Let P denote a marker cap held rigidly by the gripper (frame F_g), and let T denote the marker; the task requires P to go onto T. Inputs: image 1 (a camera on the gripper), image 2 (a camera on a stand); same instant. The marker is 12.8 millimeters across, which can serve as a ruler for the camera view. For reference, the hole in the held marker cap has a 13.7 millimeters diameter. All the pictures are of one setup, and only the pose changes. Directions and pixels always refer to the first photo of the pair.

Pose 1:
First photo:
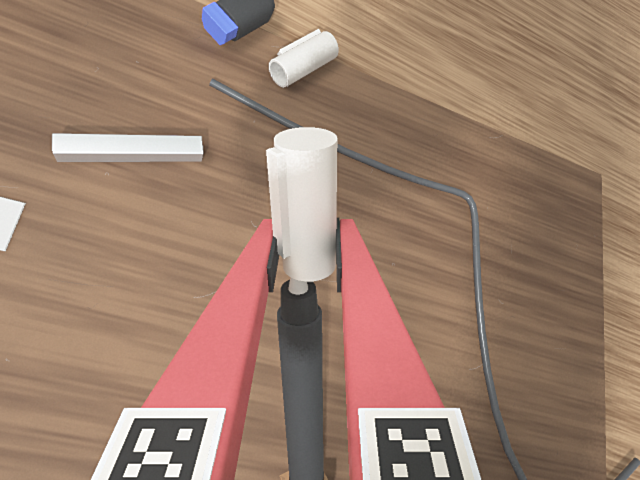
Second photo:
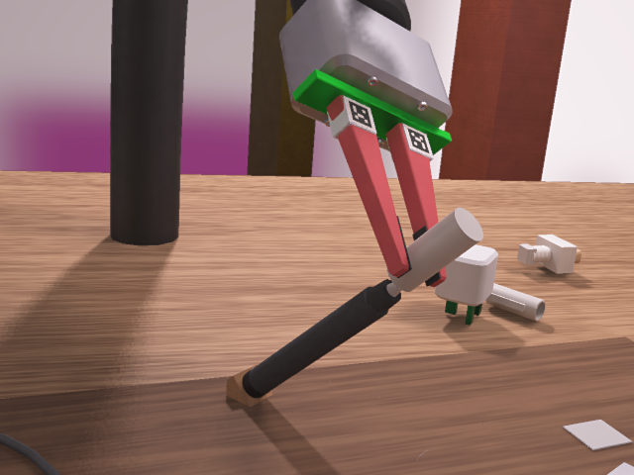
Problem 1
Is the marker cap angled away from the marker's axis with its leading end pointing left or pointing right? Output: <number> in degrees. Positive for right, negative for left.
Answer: +0.2
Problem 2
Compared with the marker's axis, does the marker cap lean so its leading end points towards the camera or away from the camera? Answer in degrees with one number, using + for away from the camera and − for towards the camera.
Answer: +2.3
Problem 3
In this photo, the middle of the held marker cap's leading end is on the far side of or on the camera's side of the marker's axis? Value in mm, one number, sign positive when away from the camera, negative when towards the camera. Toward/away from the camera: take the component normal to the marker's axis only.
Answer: -1.5
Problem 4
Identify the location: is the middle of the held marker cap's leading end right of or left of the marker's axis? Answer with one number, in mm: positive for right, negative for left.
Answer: +3.7
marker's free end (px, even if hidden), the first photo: [297, 271]
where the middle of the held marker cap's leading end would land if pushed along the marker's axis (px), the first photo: [309, 274]

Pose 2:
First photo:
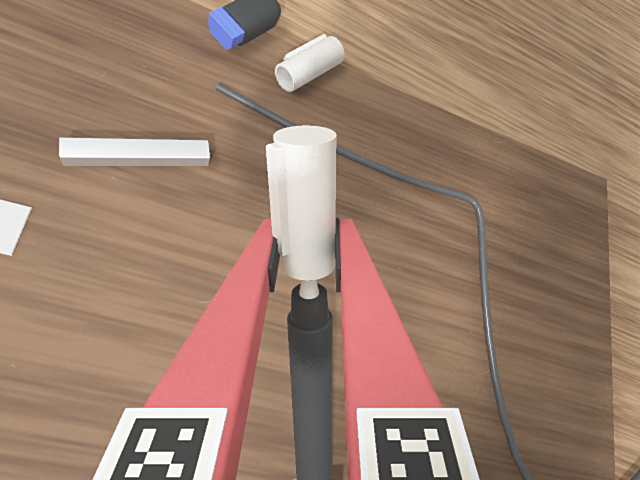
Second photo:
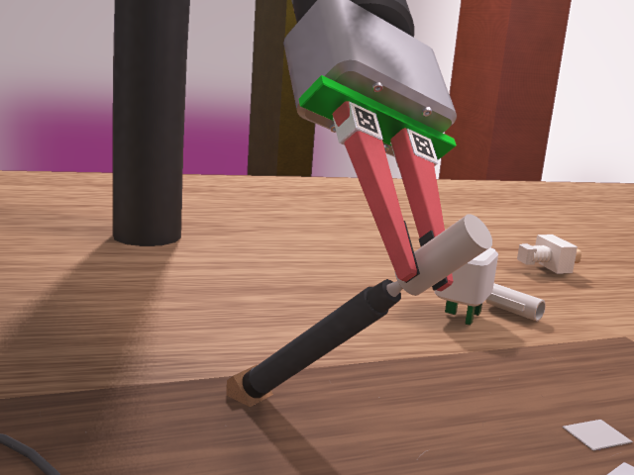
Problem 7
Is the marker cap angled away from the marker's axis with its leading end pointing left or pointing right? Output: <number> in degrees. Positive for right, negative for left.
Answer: 0.0
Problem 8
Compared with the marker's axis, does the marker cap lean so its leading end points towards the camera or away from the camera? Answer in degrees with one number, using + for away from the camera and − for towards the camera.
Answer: 0.0
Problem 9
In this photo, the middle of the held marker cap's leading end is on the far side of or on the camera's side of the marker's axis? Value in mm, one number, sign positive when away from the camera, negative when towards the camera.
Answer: 0.0
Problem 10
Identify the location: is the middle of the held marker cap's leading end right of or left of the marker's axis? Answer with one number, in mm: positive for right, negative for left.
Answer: 0.0
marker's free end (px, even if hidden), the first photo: [308, 276]
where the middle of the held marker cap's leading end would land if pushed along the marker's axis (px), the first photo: [308, 276]
